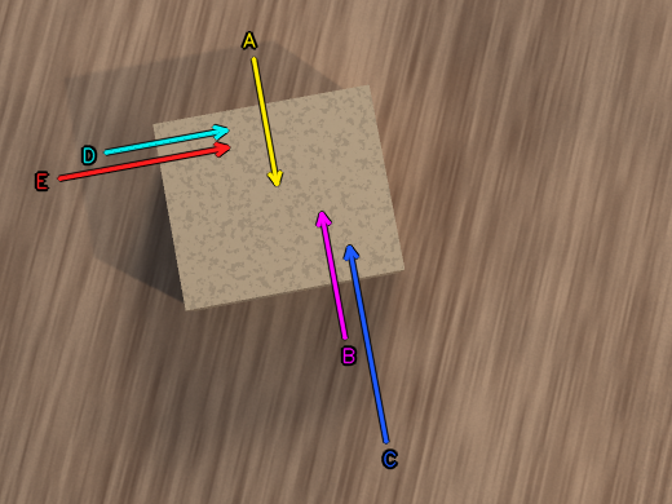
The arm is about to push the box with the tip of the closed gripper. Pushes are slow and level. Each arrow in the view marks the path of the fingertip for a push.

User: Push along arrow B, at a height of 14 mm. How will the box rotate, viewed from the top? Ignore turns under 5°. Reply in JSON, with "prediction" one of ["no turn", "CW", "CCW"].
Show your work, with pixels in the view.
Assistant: The push goes from [345, 337] to [321, 214].
In the view, it goes mostly up.
The center of mass is at [280, 201].
The push's line passes right of the center of mass.
Pushing up, right of the center of mass, turns it counterclockwise.
Answer: {"prediction": "CCW"}
